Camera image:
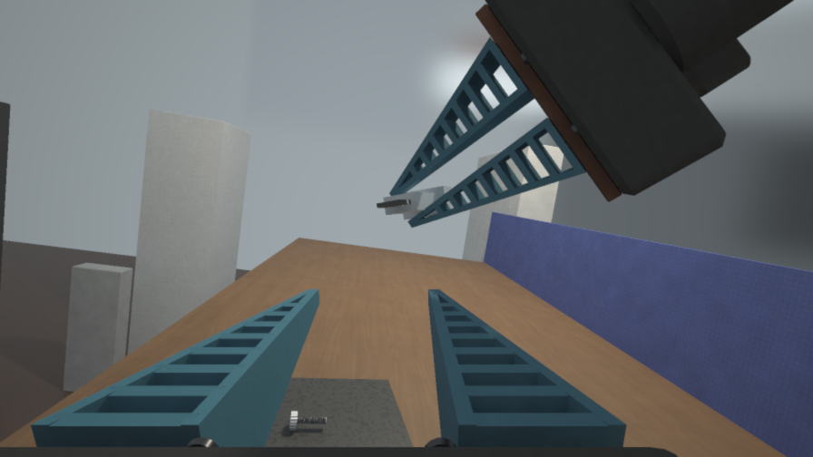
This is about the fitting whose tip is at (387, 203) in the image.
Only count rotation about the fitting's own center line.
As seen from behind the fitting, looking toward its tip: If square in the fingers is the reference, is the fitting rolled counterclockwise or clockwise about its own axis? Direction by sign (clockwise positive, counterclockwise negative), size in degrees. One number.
-25
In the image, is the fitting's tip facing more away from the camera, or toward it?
Toward
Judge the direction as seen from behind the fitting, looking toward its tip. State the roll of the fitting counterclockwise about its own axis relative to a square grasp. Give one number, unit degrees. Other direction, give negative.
+25
